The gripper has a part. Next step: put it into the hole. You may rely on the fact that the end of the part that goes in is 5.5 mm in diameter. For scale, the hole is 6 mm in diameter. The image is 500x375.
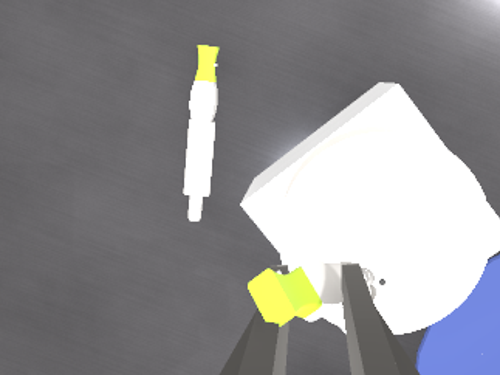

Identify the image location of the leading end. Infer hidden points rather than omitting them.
(366, 277)
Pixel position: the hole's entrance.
(367, 292)
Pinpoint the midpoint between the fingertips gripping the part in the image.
(315, 279)
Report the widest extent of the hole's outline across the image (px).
19 px
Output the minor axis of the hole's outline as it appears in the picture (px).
18 px
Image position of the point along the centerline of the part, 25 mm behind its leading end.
(346, 281)
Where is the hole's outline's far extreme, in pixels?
(369, 301)
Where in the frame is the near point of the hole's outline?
(364, 283)
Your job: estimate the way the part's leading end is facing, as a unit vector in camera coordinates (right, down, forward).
[0.34, 0.25, 0.91]
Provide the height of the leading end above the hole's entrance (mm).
1.2 mm
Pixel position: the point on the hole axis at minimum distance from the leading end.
(367, 294)
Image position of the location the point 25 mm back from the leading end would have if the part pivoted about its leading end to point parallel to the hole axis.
(379, 322)
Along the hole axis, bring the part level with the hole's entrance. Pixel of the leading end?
(366, 275)
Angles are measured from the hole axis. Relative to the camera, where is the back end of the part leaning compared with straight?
Toward the camera
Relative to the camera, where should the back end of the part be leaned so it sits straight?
Away from the camera
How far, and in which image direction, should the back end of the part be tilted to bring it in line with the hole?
12° to the right
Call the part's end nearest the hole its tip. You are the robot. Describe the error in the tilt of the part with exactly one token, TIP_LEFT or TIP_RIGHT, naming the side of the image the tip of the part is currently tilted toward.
TIP_RIGHT
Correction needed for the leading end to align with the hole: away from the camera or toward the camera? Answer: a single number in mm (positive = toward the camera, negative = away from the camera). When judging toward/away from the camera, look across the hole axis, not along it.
-5.6
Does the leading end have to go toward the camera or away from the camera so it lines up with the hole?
Away
